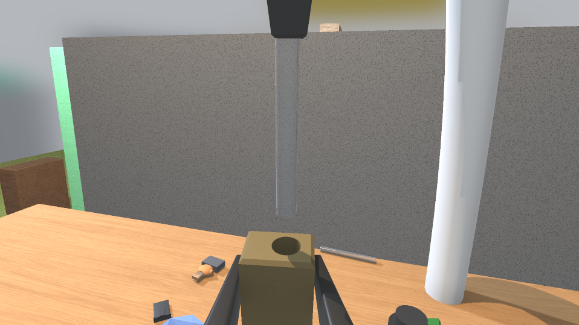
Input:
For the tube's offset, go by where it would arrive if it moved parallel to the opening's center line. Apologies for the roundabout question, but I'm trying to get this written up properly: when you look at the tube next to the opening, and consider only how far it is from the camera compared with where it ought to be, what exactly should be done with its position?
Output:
Move it farther from the camera
